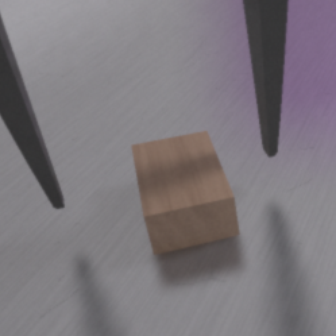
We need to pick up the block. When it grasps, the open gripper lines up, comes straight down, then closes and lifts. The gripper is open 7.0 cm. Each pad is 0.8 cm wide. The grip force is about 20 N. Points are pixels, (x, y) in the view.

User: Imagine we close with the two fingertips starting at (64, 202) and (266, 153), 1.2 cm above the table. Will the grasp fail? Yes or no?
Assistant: No
